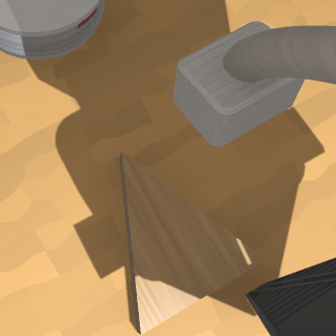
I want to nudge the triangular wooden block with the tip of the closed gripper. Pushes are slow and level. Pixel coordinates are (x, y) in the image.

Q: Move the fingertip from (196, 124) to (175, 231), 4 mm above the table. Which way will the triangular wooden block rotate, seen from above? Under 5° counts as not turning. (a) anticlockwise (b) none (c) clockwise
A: b
